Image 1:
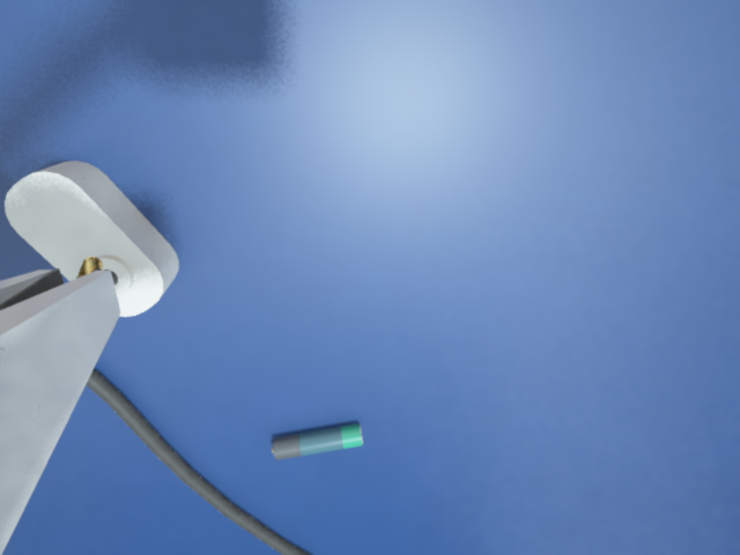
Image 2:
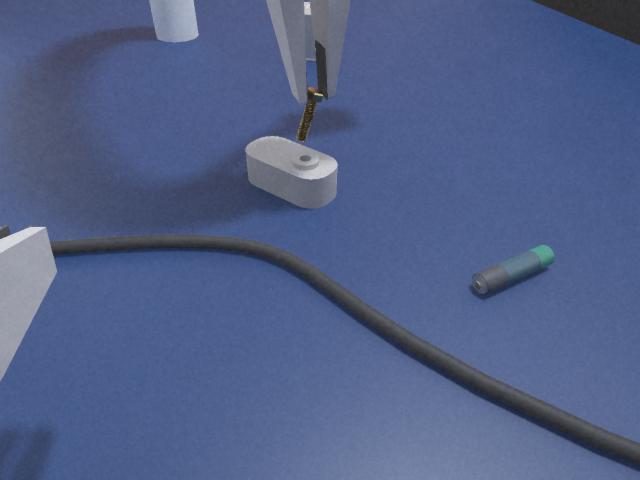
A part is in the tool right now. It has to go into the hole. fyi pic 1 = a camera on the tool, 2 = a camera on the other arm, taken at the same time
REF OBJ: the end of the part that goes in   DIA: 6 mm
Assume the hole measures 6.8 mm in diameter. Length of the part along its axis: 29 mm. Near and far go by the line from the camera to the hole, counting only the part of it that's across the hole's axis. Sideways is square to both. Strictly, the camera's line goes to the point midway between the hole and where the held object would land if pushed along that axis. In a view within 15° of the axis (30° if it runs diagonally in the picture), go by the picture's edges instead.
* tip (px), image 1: (92, 264)
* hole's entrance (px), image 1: (108, 278)
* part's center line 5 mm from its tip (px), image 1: (90, 270)
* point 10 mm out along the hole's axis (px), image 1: (95, 290)
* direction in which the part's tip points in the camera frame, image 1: [-0.39, -0.39, 0.83]
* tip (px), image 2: (300, 139)
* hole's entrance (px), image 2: (305, 158)
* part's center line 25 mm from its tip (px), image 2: (313, 98)
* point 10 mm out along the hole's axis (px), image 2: (305, 142)
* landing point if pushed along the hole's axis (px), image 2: (300, 151)
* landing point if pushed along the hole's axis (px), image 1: (102, 256)
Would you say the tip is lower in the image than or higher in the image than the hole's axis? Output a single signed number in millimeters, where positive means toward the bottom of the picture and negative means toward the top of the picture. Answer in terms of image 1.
-6.6
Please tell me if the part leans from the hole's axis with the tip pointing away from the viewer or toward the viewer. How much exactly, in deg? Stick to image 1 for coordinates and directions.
away, 14°
